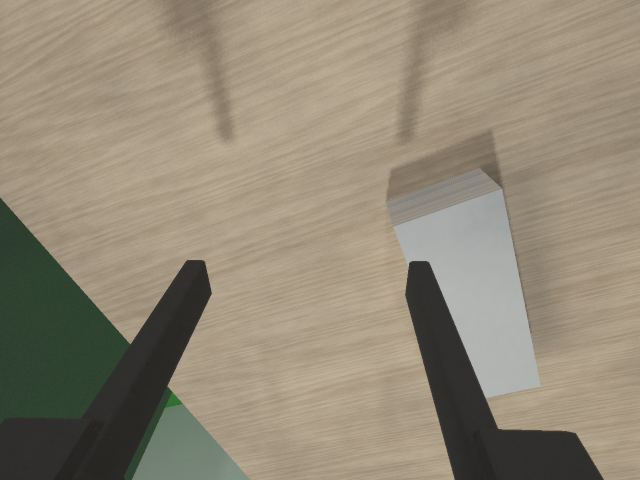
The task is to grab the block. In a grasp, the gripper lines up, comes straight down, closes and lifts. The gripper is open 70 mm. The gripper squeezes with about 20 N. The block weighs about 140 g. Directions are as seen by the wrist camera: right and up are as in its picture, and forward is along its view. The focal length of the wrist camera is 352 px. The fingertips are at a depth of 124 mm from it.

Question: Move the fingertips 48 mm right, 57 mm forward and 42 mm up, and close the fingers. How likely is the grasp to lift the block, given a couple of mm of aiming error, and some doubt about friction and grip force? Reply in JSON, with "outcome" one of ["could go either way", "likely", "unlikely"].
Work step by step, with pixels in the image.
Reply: Open fingertips: (335, 184) and (473, 183)
Their height above the table: -11 mm
Way in: a finger hits the block at (500, 230).
Answer: {"outcome": "unlikely"}

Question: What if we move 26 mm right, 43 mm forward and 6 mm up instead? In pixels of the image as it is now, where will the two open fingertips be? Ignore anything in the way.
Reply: (292, 256) and (439, 256)

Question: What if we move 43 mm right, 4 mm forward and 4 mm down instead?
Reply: (328, 288) and (523, 290)

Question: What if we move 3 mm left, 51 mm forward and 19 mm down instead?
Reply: (235, 305) and (375, 306)

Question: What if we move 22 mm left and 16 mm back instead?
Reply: (121, 283) and (347, 285)

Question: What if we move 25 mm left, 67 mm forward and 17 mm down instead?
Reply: (201, 296) and (329, 297)

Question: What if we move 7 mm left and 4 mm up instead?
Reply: (187, 266) and (385, 268)

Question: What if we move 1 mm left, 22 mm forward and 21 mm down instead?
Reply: (221, 322) and (390, 324)
